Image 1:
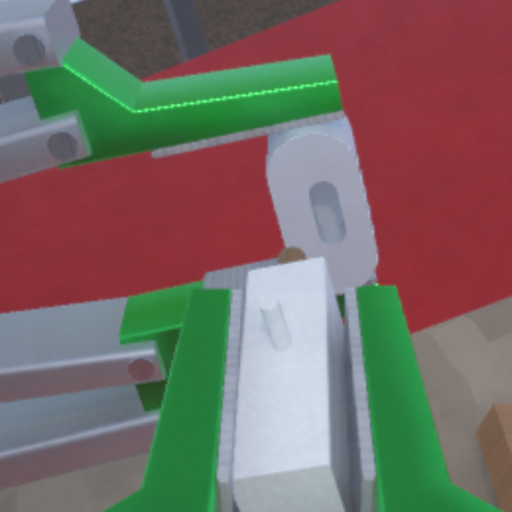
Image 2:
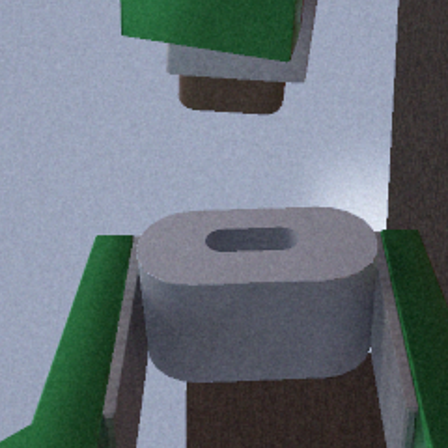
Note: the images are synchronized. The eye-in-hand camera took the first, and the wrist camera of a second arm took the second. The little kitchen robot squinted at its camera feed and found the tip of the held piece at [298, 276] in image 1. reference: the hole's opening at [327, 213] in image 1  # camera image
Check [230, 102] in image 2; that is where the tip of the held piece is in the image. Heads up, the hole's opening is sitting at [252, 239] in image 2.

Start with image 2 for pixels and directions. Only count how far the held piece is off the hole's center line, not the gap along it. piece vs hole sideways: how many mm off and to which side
2.0 mm, left
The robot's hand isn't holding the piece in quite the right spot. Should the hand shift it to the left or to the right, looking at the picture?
It should shift it to the right.
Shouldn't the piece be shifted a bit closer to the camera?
No
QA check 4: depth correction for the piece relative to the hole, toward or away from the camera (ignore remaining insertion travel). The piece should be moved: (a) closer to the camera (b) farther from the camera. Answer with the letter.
b
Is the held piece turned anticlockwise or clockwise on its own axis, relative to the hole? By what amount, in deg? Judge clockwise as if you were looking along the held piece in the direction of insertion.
0°
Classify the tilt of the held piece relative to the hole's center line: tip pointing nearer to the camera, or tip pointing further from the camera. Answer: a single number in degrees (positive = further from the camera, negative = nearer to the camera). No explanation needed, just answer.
3
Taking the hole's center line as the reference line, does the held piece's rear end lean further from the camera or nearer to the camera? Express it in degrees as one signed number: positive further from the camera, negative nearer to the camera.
-3
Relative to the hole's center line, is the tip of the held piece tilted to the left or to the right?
Left
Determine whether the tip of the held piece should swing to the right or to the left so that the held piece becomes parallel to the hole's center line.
Right
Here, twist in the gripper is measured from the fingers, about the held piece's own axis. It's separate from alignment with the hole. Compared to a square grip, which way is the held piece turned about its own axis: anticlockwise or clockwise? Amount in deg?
Anticlockwise, 13°
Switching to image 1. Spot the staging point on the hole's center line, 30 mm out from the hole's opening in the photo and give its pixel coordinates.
[338, 314]
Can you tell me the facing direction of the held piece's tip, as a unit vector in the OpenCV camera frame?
[-0.01, -0.56, 0.83]
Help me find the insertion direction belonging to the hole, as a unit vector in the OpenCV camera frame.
[-0.03, -0.45, 0.89]
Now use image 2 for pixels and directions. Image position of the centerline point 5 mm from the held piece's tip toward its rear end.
[234, 59]
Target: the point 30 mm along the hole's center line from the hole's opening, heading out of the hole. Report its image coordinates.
[246, 6]
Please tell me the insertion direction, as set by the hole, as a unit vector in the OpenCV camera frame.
[0.01, 0.82, 0.58]
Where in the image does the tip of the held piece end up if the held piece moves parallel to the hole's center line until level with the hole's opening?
[236, 264]
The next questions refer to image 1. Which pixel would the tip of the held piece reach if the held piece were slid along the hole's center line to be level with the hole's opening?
[295, 208]
